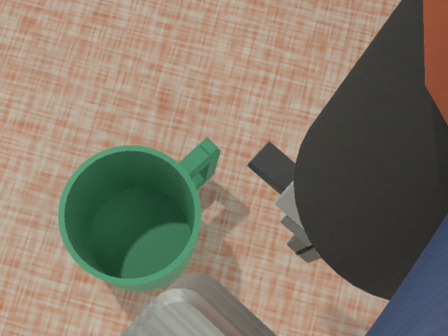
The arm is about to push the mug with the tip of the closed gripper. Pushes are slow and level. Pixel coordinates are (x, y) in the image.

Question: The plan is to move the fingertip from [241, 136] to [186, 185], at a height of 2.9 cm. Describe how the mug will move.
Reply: It slides along with almost no turn.
